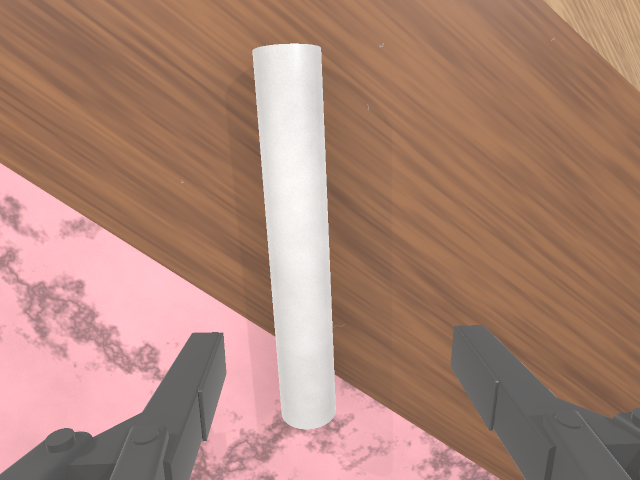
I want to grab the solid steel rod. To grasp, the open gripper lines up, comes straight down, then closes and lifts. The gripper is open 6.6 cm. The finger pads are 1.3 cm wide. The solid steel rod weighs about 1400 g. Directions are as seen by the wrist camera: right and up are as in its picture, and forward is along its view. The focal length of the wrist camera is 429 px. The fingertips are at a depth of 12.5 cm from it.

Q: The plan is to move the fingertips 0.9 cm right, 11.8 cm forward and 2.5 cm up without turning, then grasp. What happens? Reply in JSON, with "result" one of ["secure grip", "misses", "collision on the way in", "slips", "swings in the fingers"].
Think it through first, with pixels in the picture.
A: Open fingertips: [288, 252] and [404, 250]
Their height above the table: 1.3 cm
Way in: a finger hits the solid steel rod at [285, 251].
Answer: {"result": "collision on the way in"}
